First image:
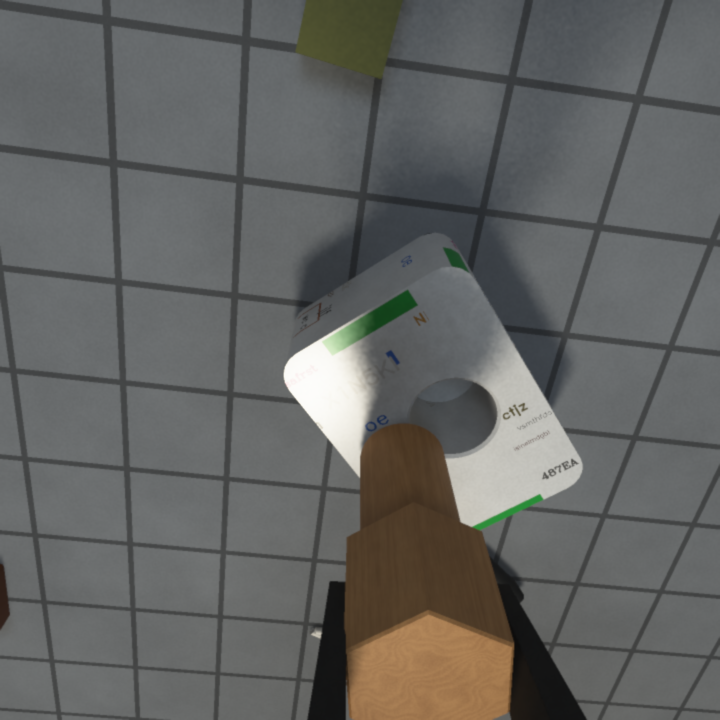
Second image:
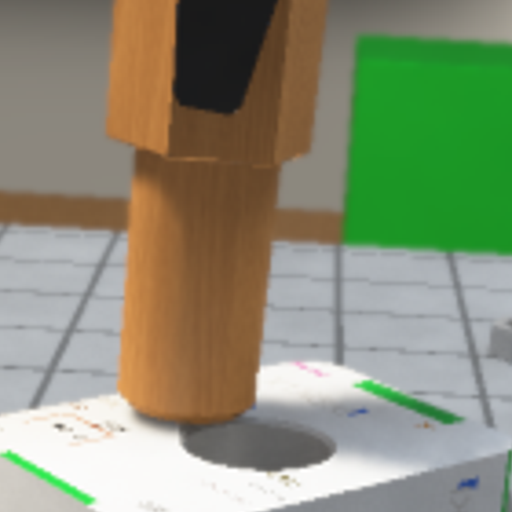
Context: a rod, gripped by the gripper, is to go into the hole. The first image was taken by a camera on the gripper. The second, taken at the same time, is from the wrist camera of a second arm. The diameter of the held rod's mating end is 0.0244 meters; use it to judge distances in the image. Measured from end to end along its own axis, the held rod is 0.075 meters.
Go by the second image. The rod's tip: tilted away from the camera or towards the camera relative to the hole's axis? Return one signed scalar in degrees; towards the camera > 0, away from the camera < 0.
1
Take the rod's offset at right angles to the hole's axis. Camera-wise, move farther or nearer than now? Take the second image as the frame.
Nearer
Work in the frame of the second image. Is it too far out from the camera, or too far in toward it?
Too far out from the camera, 13.6 mm.
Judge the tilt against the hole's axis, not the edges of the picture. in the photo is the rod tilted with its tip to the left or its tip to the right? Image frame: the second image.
left
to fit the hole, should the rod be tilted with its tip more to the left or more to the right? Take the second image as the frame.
right
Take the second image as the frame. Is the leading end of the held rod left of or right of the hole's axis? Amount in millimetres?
left, 12.8 mm
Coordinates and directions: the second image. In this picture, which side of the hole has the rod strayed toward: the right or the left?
It has strayed toward the left.
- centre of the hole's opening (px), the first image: (453, 419)
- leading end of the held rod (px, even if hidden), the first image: (401, 456)
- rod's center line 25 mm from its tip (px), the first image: (408, 509)
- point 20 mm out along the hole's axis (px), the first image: (465, 460)
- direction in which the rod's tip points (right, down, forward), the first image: [0.00, -0.40, 0.92]
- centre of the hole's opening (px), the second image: (257, 443)
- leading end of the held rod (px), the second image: (185, 404)
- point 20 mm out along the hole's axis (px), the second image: (264, 327)
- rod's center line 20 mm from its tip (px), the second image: (195, 292)
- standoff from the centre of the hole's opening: 1.7 mm
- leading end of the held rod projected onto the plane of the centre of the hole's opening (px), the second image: (185, 414)
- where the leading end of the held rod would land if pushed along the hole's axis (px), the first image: (401, 453)
